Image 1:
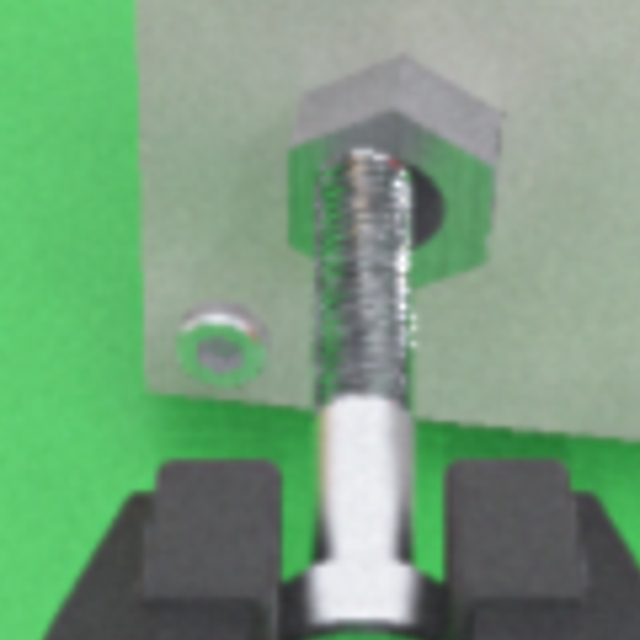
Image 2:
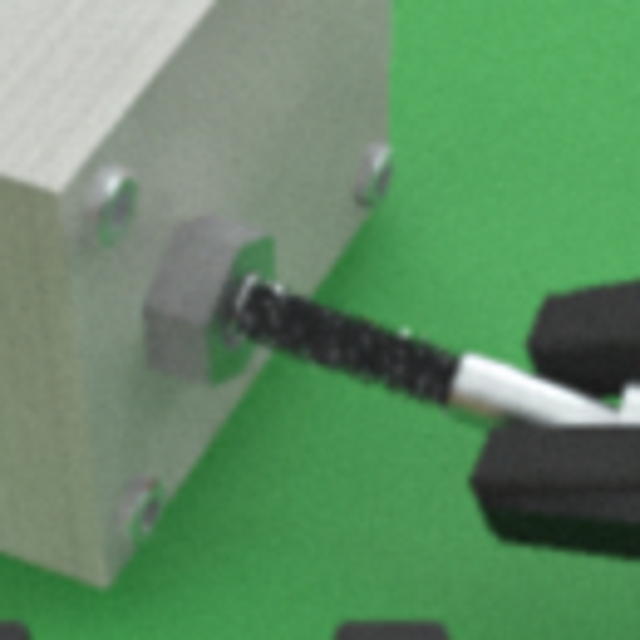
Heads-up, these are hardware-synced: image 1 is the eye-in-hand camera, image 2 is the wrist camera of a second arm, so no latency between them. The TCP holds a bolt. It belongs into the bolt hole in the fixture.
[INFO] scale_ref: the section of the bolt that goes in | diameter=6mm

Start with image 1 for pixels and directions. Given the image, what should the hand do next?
Swing the bolt's rear end 8° left and 10° towards the camera, pivoting on its leading end. Shift the bolt 2 mm right and 2 mm away from the camera. Then push it straight in.
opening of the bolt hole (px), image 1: x=389, y=207
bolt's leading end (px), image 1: x=362, y=181
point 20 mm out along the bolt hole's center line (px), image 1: x=350, y=409
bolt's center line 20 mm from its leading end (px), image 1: x=362, y=435
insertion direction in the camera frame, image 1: [0.12, -0.65, 0.75]
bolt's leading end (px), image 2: x=241, y=305
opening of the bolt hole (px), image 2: x=242, y=310
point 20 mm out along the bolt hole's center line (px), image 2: x=456, y=377
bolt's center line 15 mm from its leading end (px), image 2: x=406, y=365
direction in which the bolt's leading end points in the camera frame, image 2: [-0.93, -0.36, 0.11]
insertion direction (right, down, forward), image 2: [-0.88, -0.33, 0.33]
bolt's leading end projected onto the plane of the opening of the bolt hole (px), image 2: x=232, y=302
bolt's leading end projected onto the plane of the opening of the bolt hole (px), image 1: x=364, y=174
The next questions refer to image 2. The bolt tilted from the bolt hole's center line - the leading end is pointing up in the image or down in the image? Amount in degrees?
3° up
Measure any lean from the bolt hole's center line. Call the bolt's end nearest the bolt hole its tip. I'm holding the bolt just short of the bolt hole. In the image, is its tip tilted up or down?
Up
